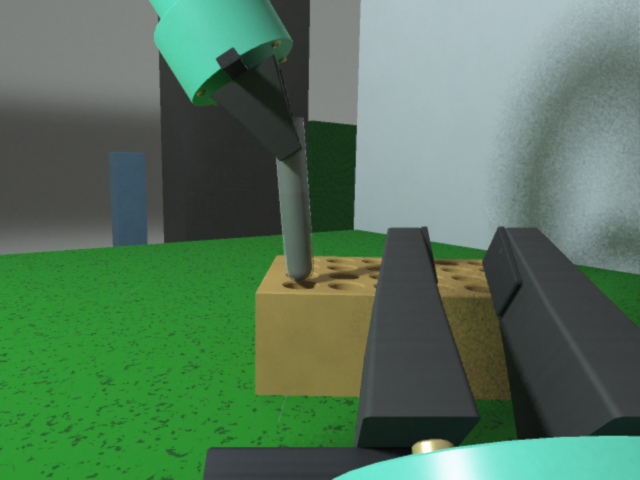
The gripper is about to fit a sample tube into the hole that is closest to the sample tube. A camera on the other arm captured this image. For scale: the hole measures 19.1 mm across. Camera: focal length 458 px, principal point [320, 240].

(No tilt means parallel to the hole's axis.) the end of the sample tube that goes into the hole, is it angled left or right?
right
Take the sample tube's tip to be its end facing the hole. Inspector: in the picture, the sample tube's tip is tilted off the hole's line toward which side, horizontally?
Right
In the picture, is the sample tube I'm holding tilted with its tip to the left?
No
